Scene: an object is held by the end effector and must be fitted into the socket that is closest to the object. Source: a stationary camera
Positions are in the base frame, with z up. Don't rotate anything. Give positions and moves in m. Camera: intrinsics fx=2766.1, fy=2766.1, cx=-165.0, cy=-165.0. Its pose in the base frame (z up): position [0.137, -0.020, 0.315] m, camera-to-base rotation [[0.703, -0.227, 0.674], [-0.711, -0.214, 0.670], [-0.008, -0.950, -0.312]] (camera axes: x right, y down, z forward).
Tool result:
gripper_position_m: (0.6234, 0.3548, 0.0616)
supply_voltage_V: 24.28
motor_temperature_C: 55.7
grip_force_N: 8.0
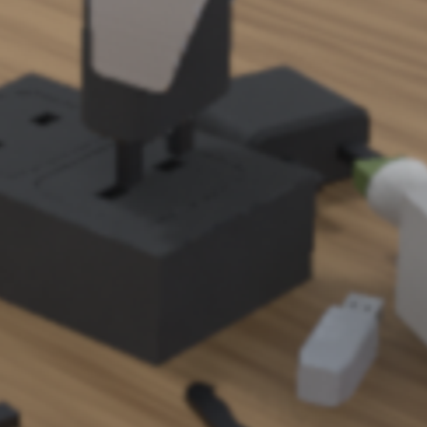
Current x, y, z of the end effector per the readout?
(0.6234, 0.3548, 0.0616)
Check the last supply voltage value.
24.28 V
